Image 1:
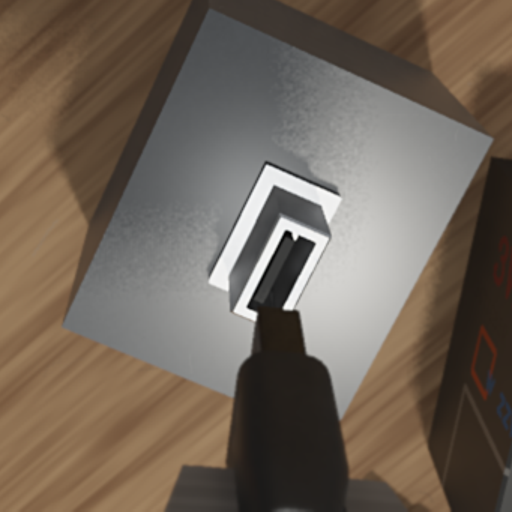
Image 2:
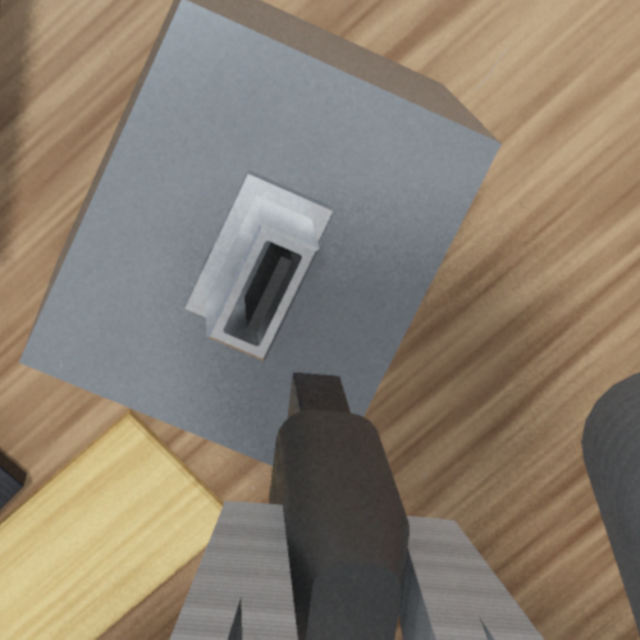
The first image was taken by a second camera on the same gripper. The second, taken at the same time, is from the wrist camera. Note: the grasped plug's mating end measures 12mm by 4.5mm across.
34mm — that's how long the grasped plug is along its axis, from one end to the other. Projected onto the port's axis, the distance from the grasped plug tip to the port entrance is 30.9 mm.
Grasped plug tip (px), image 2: [309, 433]
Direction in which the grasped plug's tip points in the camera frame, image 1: [-0.01, -0.30, 0.95]
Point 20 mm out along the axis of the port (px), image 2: [270, 358]
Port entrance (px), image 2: [262, 294]
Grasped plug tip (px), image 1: [271, 359]
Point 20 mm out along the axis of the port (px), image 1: [292, 341]
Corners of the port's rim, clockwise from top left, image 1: [285, 227], [317, 242], [276, 322], [244, 308]
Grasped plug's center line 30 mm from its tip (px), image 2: [345, 602]
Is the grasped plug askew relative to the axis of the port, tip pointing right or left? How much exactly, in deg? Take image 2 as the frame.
Left, 1°
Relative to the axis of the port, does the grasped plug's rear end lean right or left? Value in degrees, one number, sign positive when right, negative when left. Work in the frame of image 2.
1
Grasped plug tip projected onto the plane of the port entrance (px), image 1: [256, 252]
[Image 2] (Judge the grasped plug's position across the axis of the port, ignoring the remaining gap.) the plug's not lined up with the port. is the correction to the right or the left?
to the left
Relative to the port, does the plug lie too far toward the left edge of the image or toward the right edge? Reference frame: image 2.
It lies too far toward the right edge.
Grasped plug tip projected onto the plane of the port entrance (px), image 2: [289, 319]
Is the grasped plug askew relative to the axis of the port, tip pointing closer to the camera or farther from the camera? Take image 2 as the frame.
Farther
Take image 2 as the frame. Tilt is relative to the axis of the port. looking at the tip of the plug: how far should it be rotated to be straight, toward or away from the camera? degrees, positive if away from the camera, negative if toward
-2°
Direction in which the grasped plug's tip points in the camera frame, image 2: [-0.06, -0.19, 0.98]
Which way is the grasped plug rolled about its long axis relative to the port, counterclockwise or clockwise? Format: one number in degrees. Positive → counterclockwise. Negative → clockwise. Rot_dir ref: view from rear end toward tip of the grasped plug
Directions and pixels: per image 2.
18
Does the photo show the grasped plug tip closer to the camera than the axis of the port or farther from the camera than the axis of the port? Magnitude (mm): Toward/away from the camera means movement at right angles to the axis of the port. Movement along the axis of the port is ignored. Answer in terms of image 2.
Farther, 3.5 mm
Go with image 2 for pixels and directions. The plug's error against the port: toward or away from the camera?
Away
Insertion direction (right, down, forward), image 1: [-0.02, -0.27, 0.96]
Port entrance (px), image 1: [280, 275]
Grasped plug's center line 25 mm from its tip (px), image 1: [285, 500]
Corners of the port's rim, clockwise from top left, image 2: [266, 239], [303, 255], [258, 347], [221, 332]
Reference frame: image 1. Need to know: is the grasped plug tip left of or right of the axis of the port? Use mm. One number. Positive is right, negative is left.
-2.6
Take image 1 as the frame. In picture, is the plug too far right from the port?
No
